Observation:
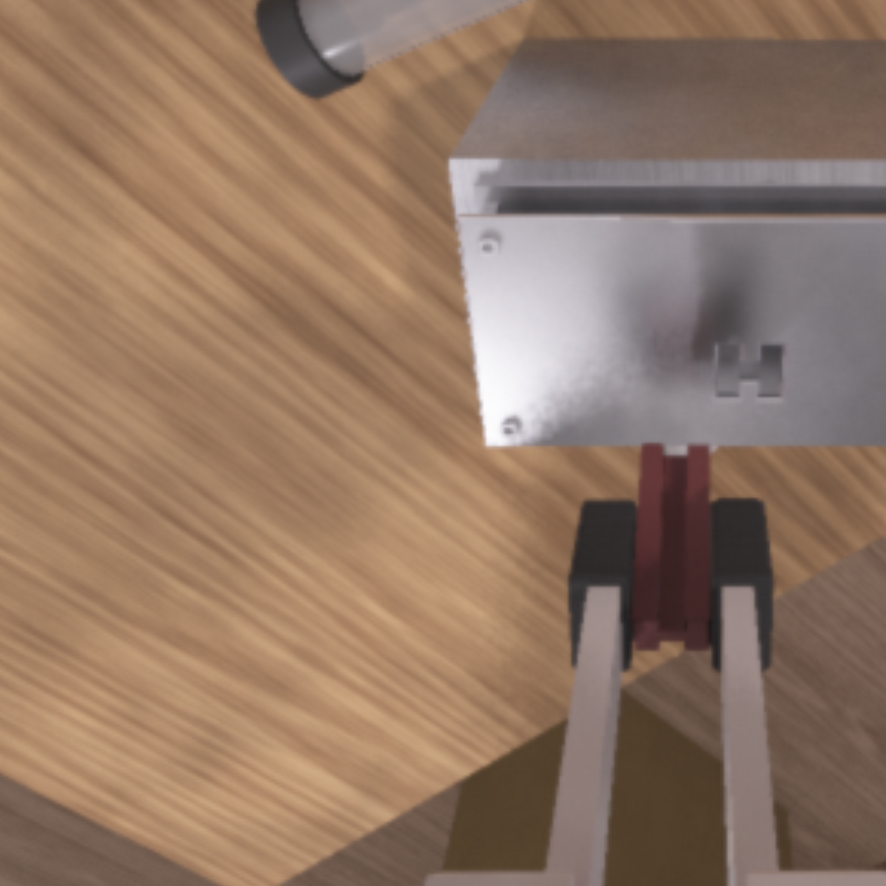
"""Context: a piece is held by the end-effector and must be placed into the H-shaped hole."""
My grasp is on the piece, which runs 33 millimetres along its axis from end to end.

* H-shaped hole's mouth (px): [749, 373]
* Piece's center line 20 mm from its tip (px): [673, 562]
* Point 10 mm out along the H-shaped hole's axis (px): [752, 404]
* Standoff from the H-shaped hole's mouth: 16.4 mm
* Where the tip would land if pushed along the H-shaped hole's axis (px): [677, 405]

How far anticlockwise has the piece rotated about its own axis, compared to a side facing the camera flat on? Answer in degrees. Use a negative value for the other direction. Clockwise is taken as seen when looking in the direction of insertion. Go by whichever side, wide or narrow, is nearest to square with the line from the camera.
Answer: 1

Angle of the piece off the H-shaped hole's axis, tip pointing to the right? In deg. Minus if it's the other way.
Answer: 1

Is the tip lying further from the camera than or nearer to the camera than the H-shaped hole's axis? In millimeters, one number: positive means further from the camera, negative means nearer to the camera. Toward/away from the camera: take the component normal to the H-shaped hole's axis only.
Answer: 7.5

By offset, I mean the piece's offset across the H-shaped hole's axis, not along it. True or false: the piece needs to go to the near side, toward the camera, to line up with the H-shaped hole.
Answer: True

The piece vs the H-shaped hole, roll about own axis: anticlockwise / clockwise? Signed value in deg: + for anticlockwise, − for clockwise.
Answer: 0

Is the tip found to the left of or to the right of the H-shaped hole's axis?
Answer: Left

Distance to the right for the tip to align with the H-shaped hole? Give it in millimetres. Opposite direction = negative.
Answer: 15.0

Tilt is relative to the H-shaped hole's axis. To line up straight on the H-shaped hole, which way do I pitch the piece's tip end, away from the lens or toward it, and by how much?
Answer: Away from the lens, 17°
